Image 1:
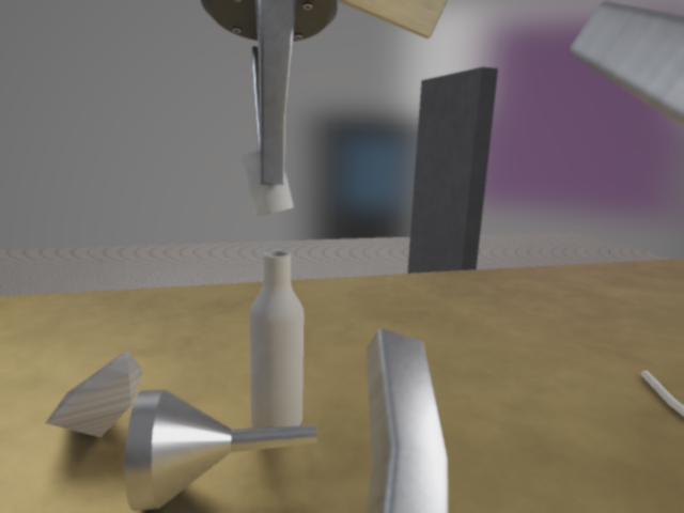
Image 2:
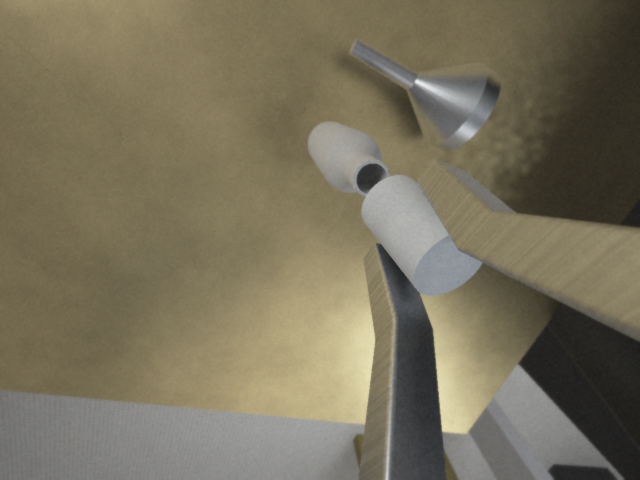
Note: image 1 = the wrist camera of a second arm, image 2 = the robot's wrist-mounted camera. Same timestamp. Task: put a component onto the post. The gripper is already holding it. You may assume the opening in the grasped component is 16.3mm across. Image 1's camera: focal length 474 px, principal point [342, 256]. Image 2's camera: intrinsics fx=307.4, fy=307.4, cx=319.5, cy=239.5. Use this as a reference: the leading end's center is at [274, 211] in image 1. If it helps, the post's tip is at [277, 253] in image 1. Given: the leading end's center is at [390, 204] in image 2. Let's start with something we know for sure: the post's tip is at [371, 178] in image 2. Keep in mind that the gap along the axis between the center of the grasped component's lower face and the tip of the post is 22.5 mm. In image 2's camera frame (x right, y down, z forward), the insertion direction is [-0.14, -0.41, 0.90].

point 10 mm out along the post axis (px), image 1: [277, 235]
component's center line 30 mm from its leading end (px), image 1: [260, 154]
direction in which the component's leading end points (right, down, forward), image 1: [0.21, 0.96, 0.18]
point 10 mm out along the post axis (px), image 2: [379, 185]
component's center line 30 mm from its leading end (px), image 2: [446, 260]
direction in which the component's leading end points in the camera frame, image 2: [-0.30, -0.56, 0.77]
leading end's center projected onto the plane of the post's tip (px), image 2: [370, 186]
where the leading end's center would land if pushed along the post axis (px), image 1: [274, 252]
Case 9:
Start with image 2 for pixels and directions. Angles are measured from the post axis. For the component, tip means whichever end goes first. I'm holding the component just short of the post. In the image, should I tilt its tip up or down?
Down
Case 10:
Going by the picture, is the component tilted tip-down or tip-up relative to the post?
tip-up
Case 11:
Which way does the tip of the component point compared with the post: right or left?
Left
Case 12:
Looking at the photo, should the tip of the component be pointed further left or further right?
It should be pointed further right.
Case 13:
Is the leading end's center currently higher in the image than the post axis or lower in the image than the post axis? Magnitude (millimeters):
lower, 3 mm
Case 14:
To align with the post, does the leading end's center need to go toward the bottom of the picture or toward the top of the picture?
up
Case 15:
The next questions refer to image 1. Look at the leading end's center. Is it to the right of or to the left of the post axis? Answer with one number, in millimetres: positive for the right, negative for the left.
-1
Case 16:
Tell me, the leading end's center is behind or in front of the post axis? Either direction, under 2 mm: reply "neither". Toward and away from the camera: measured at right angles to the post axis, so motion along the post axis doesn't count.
behind
